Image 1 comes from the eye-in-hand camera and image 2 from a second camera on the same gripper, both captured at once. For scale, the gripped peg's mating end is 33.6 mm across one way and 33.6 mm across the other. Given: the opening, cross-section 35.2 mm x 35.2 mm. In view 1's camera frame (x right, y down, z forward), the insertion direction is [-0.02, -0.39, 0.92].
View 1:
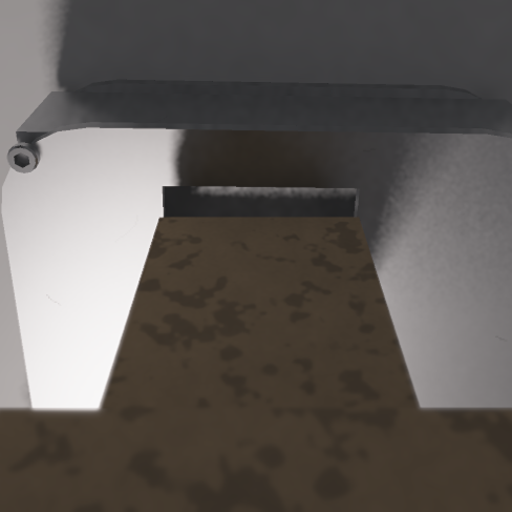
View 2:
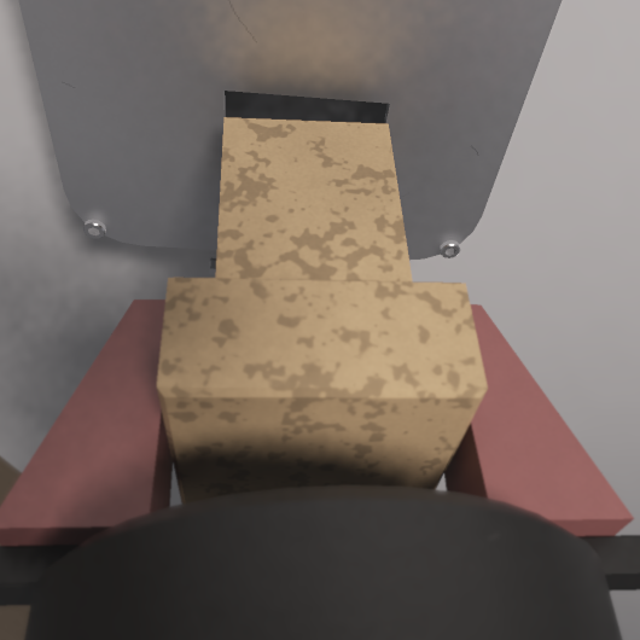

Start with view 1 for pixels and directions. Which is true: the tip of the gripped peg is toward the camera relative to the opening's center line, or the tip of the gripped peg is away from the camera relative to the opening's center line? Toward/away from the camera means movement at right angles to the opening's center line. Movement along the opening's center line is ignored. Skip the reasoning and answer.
Away
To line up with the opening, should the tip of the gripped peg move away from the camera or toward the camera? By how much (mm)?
1 mm toward
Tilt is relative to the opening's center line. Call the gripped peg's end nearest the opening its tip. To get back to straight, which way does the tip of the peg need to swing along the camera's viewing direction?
Toward the camera
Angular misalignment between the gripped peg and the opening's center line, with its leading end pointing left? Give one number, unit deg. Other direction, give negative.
-1.1
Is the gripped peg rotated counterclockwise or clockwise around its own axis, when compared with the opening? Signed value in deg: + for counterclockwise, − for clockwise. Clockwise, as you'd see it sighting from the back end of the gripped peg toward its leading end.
1.4
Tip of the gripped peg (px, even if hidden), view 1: [259, 297]
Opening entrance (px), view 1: [258, 269]
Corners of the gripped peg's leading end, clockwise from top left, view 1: [167, 219], [350, 219], [341, 367], [176, 367]
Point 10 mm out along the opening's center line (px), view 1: [259, 304]
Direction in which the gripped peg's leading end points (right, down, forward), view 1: [0.00, -0.35, 0.94]
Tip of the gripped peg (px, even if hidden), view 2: [302, 180]
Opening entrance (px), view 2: [301, 165]
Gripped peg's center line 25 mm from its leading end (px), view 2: [305, 263]
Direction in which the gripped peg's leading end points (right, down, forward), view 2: [-0.05, -0.83, 0.56]
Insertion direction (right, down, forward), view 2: [-0.03, -0.80, 0.60]
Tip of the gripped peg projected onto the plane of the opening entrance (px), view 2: [302, 161]
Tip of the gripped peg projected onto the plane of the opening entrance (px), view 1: [258, 274]
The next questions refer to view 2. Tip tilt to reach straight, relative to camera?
2.7° away from the camera.
